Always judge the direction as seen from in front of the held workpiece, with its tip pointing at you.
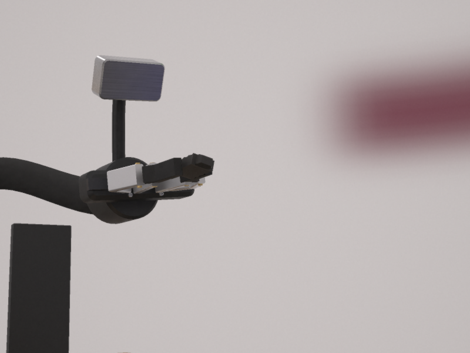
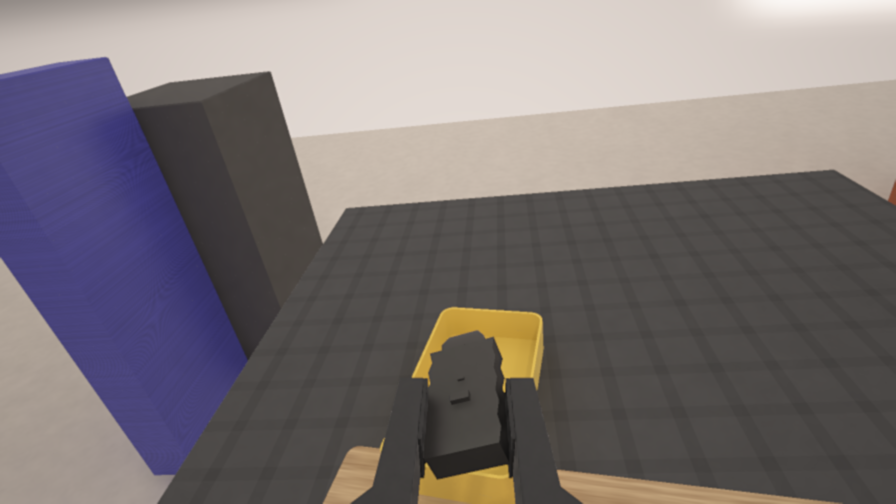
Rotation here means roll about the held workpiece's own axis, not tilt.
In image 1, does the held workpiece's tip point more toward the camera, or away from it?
toward
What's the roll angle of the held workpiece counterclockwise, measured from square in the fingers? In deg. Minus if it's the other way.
-19.2
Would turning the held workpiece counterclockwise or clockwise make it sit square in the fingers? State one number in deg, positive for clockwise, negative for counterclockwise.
-19.2
